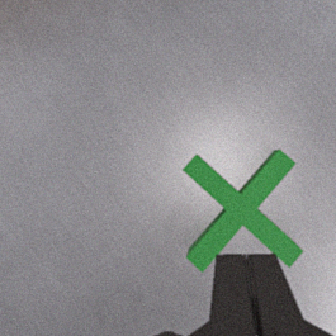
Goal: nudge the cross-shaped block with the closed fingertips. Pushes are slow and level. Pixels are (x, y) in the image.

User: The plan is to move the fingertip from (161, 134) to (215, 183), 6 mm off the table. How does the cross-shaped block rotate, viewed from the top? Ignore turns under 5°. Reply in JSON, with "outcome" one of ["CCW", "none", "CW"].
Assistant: {"outcome": "none"}
